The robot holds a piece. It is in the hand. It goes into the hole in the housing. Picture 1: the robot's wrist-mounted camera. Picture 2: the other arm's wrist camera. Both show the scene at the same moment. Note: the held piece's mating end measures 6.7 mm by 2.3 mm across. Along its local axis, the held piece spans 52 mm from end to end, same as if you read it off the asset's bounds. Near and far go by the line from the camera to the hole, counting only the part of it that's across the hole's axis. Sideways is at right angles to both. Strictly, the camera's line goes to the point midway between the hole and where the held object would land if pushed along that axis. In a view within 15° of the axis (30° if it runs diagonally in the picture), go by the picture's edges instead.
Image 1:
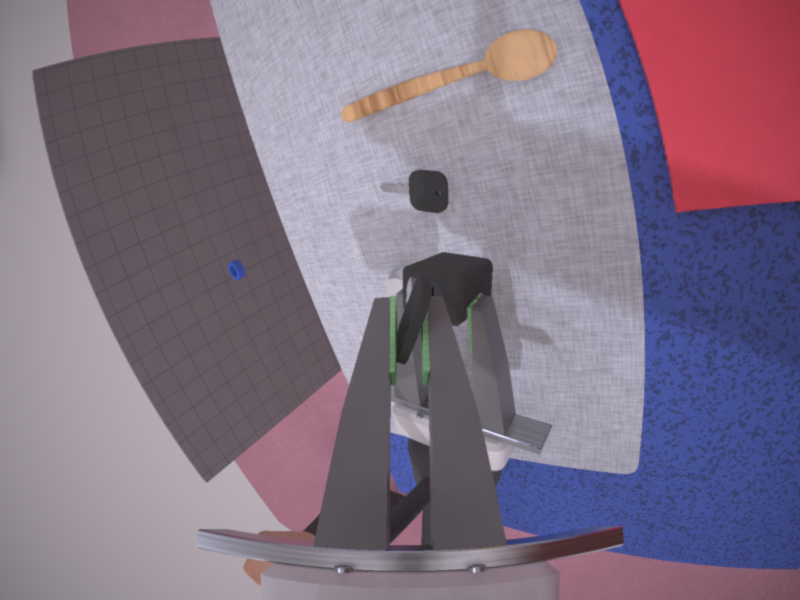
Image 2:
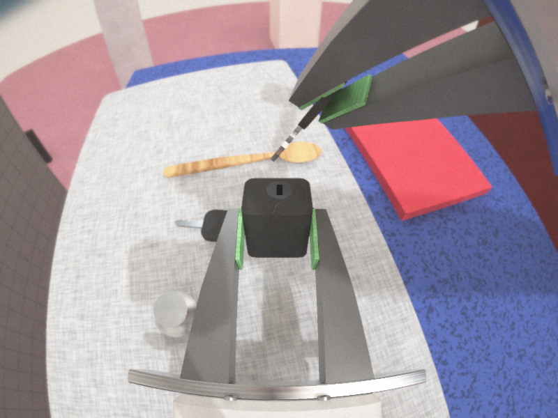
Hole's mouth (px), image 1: [431, 294]
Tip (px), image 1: [410, 282]
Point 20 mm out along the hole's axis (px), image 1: [406, 307]
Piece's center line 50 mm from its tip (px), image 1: [412, 332]
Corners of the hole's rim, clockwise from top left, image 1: [428, 286], [434, 287], [433, 302], [428, 301]
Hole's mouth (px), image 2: [279, 189]
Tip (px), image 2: [272, 159]
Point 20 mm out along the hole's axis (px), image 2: [279, 155]
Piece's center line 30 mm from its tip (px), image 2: [312, 112]
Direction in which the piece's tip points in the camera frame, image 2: [-0.56, 0.57, 0.60]
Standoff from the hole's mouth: 11.7 mm
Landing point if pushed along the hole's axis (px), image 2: [272, 178]
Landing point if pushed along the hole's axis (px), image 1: [425, 275]
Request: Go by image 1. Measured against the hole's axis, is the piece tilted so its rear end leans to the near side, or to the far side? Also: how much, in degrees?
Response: Near side, 30 deg
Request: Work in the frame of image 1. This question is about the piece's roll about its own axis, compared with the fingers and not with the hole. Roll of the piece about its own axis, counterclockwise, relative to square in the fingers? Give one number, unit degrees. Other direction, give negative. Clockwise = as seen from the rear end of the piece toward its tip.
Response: -20
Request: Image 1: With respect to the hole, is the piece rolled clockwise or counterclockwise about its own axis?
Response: Clockwise
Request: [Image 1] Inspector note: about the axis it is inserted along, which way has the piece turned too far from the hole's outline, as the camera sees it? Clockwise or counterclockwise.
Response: clockwise
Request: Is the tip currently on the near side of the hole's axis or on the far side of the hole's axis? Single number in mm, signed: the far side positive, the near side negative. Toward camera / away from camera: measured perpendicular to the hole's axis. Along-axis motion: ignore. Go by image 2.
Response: 8.3
